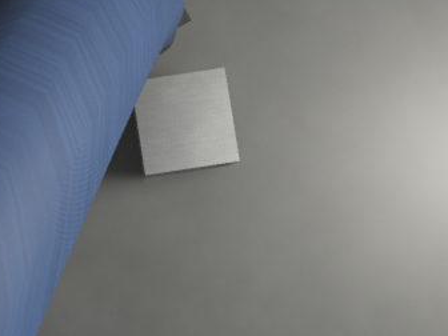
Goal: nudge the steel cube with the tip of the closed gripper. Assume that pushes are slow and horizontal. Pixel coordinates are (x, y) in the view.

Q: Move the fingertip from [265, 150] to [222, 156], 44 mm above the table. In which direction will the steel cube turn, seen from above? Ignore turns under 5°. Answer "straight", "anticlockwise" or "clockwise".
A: clockwise
